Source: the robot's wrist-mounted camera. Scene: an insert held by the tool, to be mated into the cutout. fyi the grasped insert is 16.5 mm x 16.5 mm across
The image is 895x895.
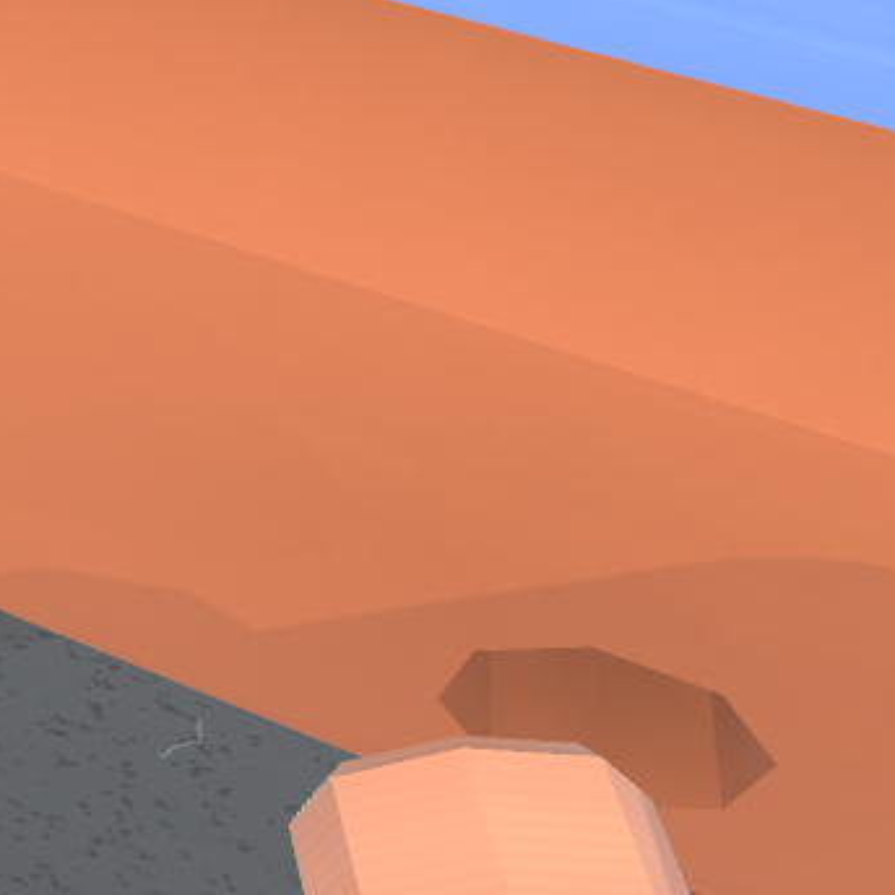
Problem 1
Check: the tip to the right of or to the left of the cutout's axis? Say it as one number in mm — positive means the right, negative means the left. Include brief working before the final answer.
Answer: Tip at [458, 792], cutout at [598, 730]
Gap along the axis ≈ 14.3 mm
Pushed straight in, it lands at [465, 553]
Its miss has a component of 133.6 px to the left
Scale that way ≈ 18.88 px/mm
Offset = 133.6 / 18.88 = 7.1 mm
Answer: -7.1
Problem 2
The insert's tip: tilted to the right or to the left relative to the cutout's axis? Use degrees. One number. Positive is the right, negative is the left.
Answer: -19
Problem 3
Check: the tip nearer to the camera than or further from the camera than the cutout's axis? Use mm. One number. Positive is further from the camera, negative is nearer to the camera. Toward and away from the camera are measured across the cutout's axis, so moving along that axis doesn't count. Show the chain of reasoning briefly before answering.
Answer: Tip at [458, 792], cutout at [598, 730]
Gap along the axis ≈ 14.3 mm
Pushed straight in, it lands at [465, 553]
Its miss has a component of 150.3 px nearer to the camera
Scale that way ≈ 9.12 px/mm
Offset = 150.3 / 9.12 = 16.5 mm
Answer: -16.5
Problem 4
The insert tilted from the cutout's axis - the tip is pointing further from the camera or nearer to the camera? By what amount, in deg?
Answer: 8° nearer
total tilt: 21°
